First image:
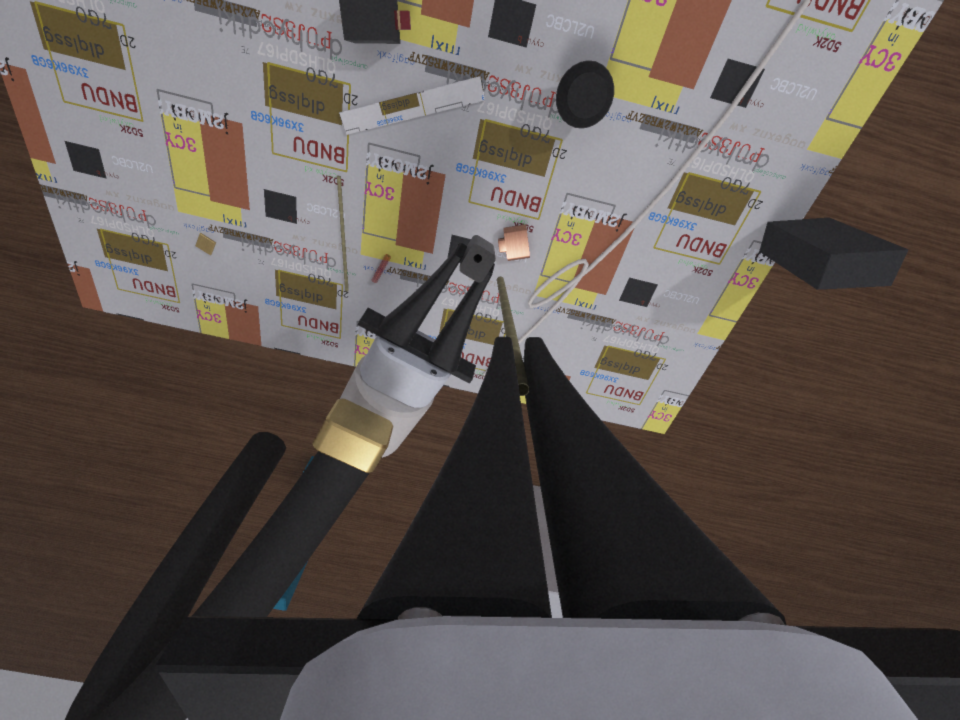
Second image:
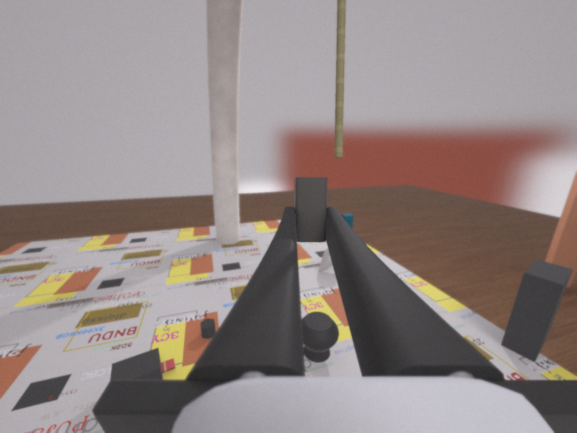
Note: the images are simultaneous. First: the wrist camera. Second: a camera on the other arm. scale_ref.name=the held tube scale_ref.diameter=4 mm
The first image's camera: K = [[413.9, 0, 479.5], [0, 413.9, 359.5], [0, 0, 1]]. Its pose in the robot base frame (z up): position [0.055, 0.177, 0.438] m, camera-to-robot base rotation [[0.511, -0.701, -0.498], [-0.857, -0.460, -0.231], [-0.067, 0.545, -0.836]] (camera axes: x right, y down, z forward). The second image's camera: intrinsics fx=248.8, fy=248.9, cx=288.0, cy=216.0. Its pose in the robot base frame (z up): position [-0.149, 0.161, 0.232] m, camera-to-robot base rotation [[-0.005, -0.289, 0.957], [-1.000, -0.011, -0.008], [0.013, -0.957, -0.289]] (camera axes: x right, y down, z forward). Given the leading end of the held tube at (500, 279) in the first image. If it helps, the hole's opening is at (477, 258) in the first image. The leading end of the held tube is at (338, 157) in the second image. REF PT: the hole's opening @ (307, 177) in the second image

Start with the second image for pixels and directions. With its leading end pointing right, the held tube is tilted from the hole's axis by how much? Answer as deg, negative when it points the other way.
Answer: 1
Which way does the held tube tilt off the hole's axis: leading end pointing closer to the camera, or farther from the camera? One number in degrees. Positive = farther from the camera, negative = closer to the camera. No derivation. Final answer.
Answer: -1
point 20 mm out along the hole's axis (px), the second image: (307, 137)
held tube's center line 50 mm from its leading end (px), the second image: (340, 49)
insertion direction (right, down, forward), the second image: [0.00, 0.99, 0.15]
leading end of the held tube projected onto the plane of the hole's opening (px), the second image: (337, 177)
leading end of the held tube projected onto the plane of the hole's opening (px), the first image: (499, 275)
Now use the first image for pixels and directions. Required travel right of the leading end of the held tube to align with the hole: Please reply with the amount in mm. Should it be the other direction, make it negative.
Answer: -12
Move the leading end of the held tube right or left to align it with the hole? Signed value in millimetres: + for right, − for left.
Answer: -12
